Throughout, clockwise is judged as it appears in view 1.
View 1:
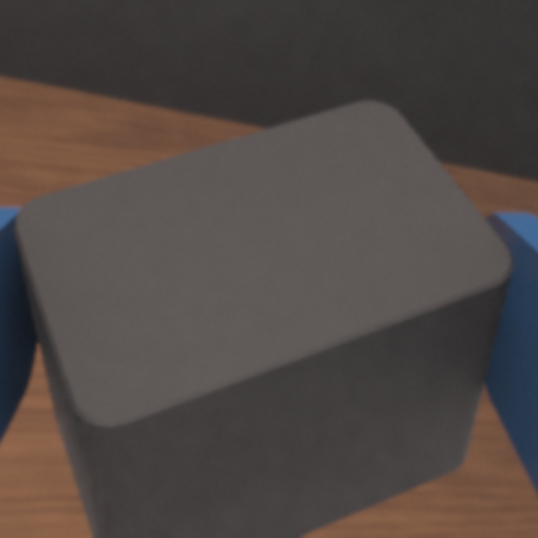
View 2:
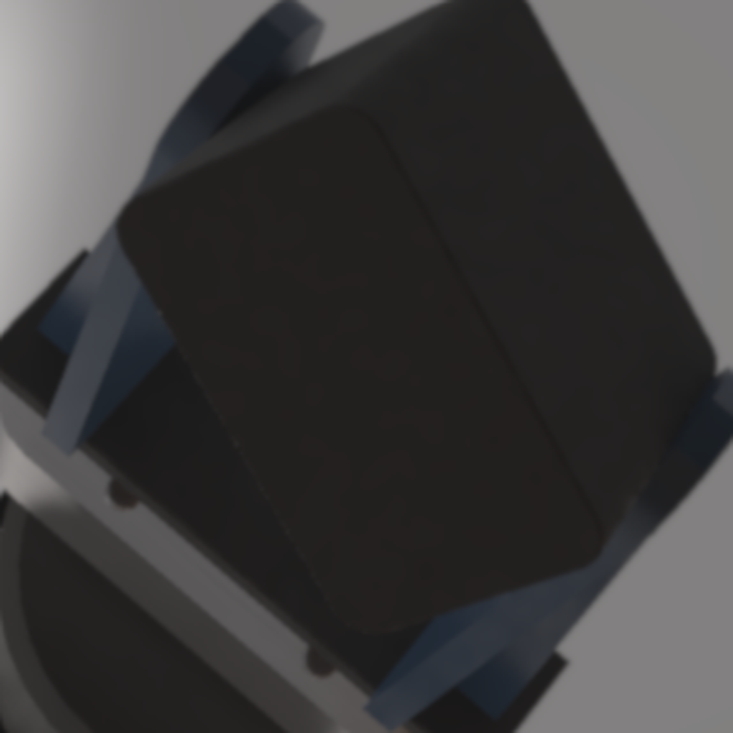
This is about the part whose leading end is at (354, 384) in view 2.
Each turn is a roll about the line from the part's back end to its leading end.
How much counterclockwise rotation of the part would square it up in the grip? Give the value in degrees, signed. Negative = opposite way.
-24
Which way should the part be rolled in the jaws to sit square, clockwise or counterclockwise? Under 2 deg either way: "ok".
Clockwise
